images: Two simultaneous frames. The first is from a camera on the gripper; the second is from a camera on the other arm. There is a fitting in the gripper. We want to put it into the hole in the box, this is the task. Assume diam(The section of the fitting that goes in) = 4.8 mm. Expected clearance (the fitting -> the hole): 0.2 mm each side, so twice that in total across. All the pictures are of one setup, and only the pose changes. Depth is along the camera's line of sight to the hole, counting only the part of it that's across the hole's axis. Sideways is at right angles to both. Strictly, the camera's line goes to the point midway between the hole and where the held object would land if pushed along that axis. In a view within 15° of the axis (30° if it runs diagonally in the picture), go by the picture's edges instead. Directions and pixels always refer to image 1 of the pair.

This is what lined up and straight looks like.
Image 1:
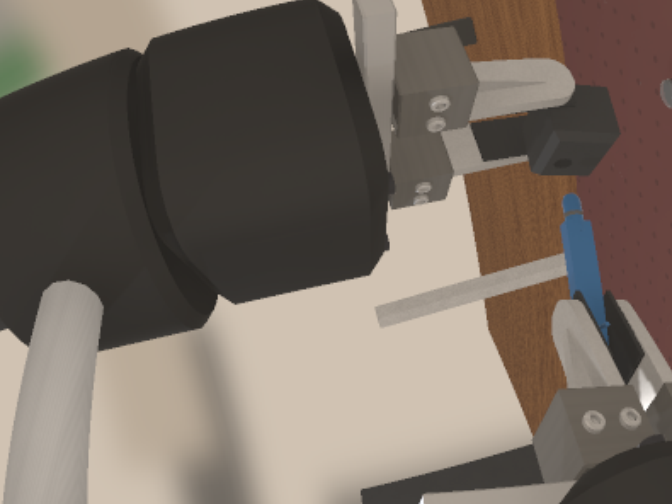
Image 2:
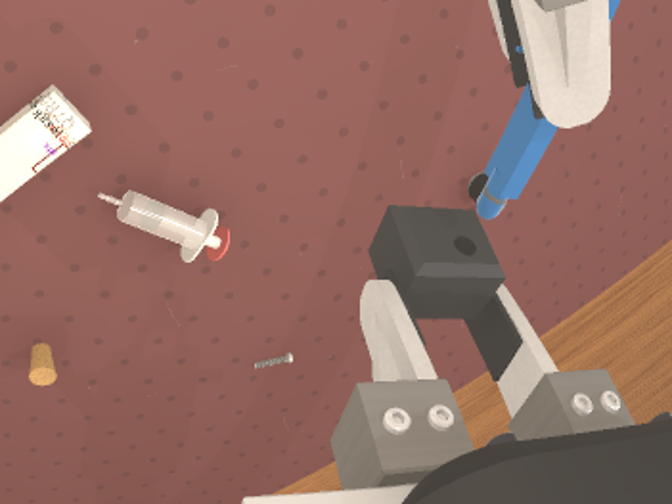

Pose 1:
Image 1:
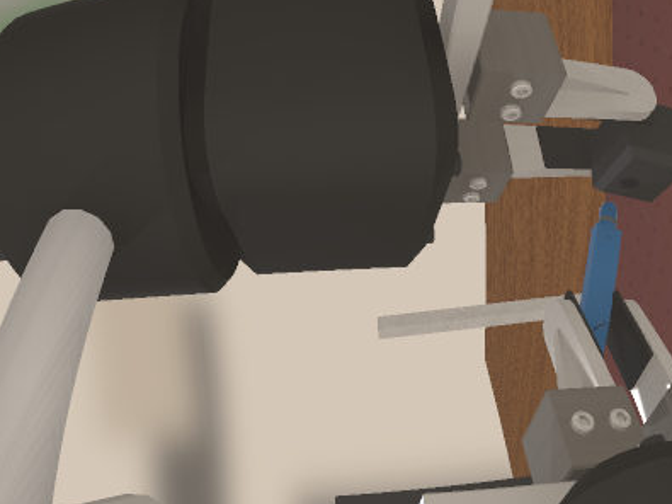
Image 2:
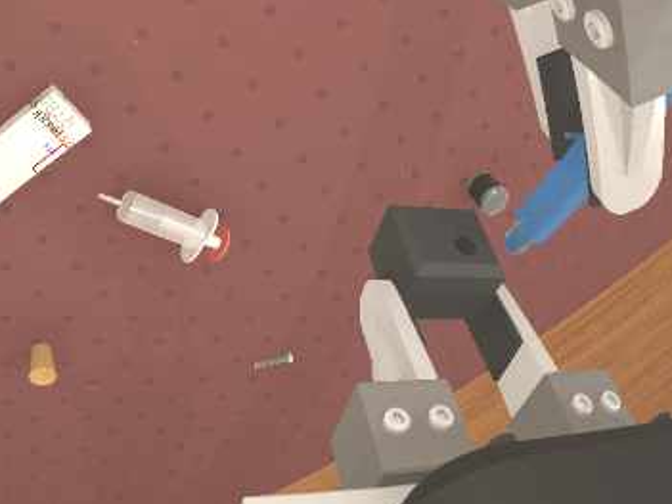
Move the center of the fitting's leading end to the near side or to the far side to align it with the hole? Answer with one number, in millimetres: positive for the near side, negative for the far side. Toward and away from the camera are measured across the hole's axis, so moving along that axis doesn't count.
10

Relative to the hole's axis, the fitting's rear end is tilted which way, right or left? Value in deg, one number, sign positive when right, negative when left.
-9
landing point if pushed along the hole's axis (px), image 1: (609, 202)
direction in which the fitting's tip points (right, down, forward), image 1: [0.32, -0.93, 0.17]

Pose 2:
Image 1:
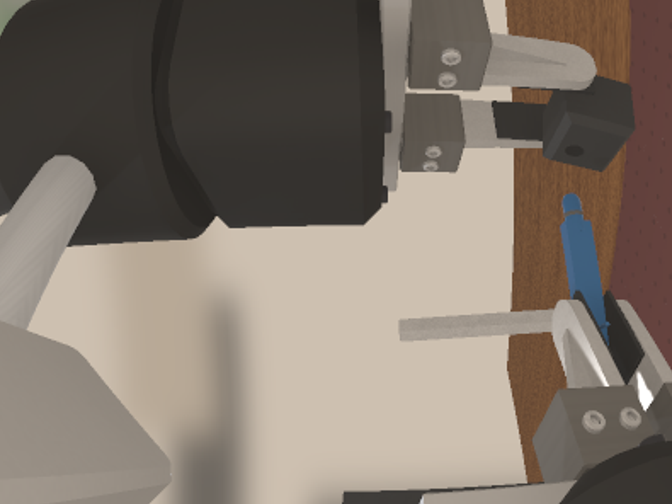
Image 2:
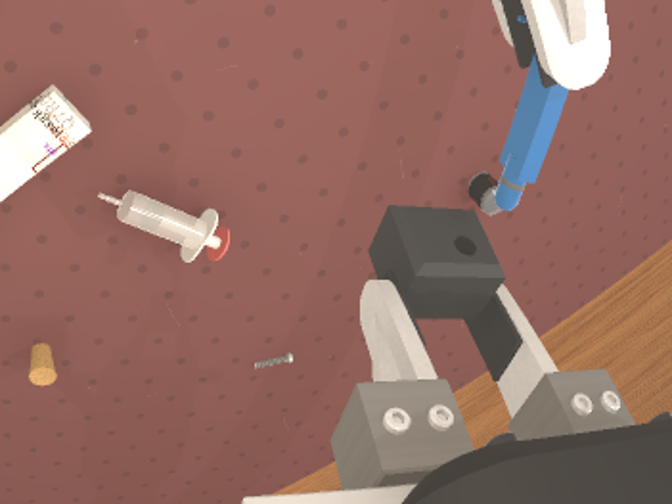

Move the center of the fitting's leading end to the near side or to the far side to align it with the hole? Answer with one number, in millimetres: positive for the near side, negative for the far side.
3

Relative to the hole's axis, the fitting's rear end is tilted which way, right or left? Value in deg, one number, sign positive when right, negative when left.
11
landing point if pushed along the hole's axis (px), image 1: (569, 156)
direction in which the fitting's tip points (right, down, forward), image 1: [-0.02, -0.98, 0.18]
